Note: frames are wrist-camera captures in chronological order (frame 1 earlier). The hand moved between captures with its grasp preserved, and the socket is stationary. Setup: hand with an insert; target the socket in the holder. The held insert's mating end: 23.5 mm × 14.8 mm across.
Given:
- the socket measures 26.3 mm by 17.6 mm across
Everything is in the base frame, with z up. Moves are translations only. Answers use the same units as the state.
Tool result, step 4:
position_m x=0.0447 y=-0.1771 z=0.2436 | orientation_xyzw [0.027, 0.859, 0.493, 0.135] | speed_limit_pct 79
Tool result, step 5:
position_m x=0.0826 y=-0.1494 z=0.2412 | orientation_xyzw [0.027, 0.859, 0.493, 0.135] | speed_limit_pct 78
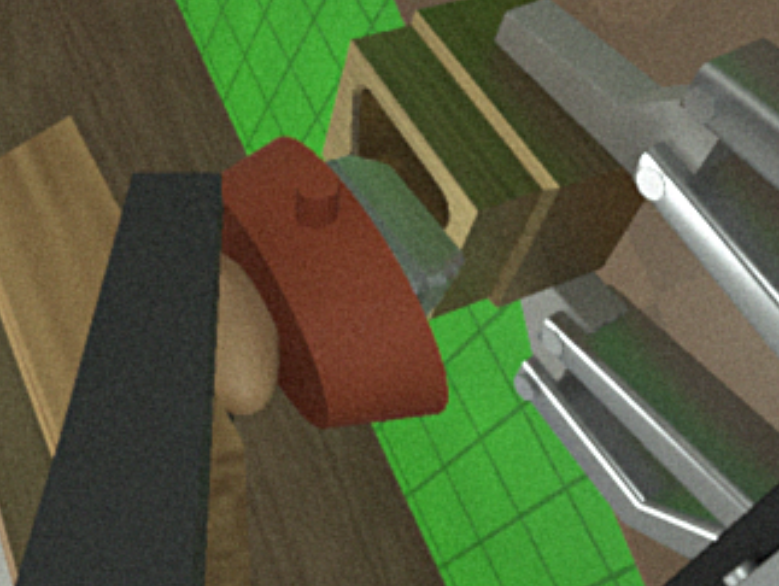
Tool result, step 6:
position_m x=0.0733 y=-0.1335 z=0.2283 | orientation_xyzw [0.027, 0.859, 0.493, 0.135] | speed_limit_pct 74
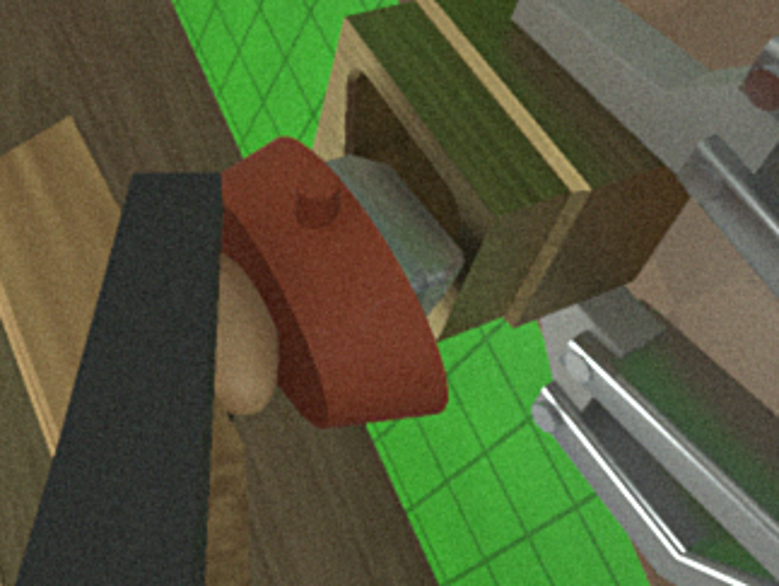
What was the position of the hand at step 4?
x=0.0447 y=-0.1771 z=0.2436
